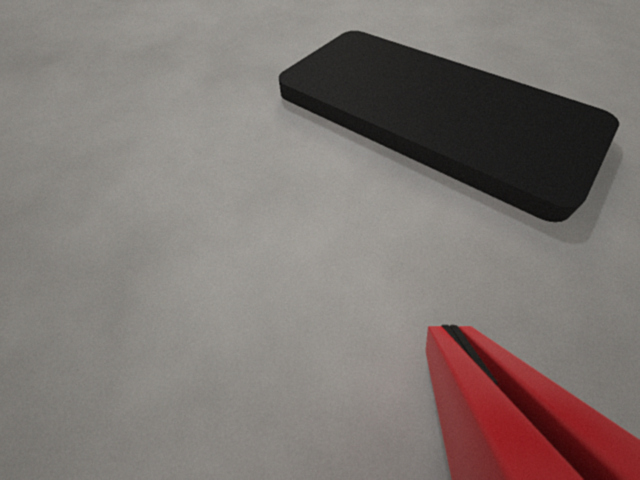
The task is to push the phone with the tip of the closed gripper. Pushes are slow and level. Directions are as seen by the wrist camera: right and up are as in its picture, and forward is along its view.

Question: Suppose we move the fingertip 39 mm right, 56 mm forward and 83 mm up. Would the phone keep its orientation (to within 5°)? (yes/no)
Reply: no
